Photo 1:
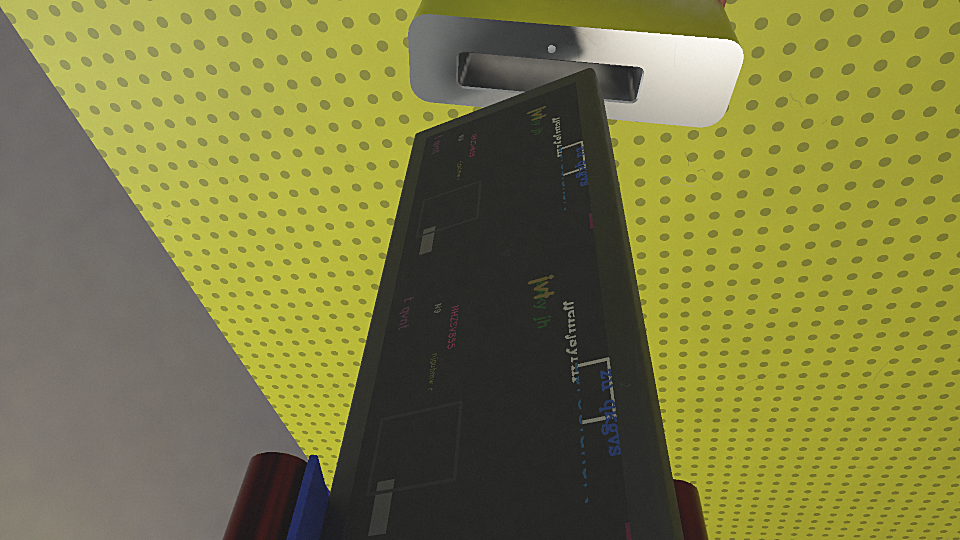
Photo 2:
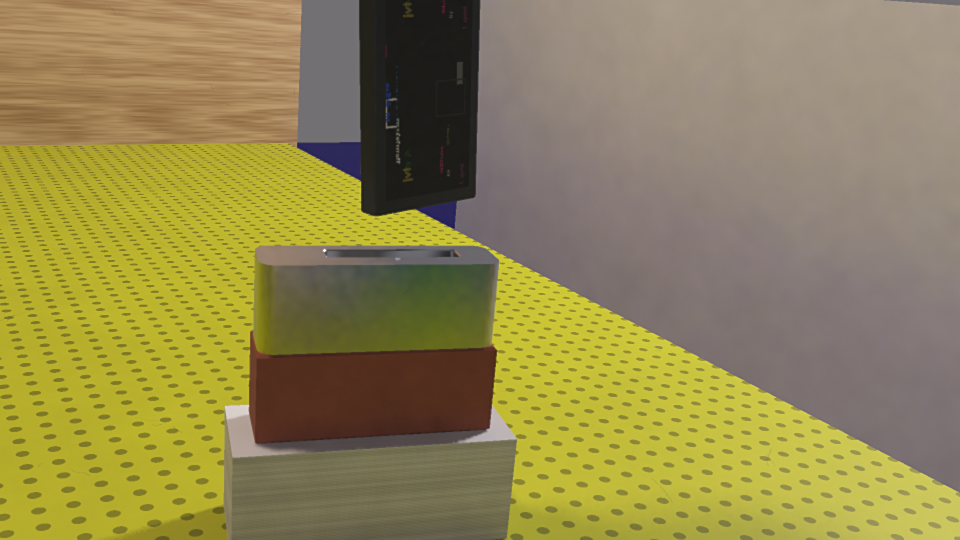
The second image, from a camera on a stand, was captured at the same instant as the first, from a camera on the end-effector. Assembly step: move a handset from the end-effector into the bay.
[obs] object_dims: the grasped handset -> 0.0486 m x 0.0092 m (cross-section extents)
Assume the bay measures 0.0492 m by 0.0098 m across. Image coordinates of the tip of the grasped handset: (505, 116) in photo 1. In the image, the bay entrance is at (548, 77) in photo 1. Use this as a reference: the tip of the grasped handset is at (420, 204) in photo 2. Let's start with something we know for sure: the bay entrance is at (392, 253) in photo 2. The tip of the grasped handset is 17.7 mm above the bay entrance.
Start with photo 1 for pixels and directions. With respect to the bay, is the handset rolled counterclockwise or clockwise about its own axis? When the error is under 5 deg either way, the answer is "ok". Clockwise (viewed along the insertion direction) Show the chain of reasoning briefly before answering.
Across its tip, its midline runs from (423, 146) to (596, 82)
Matched to the bay, that would run from (412, 110) to (599, 121)
So it's rolled about 26° counterclockwise
So: Counterclockwise
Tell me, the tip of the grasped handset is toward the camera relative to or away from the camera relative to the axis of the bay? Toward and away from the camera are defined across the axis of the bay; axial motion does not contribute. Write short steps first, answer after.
Photo 1: tip at (505, 116), bay at (548, 77)
Photo 2: tip at (420, 204), bay at (392, 253)
Let g be the gap along the axis, d the offset away from photo 1's camera, and s the offset to the right in photo 1
s ≈ -9.8 mm
In photo 1 it looks 9.7 mm out along the axis: 0.44 g + 0.9 d + 0.06 s = 9.7
In photo 2 it looks 18.3 mm out along the axis: 0.96 g + 0.26 d - 0.06 s = 18.3
Solving: g = 17.7 mm, d = 2.8 mm
So: Away
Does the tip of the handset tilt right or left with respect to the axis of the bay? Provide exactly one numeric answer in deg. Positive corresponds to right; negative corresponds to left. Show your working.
Tip at (505, 116)
50 mm back along its center line: (500, 246)
If it were straight, that would be at (484, 244)
The difference has a component of 15.5 px right
At about 5.09 px/mm, that's 15.5 / 5.09 = 3.0 mm
Its tail end leans asin(3.0 / 50) = 3° that way, so its tip points left
So: -3
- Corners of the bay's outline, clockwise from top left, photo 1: (458, 52), (643, 68), (635, 102), (457, 86)
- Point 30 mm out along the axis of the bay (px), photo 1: (543, 136)
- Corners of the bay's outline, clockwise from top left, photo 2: (323, 249), (453, 249), (461, 256), (327, 257)
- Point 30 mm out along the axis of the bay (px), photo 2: (397, 172)
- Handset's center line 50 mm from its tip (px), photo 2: (421, 66)
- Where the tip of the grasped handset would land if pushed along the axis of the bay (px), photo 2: (417, 251)
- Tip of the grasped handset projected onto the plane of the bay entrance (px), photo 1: (511, 83)
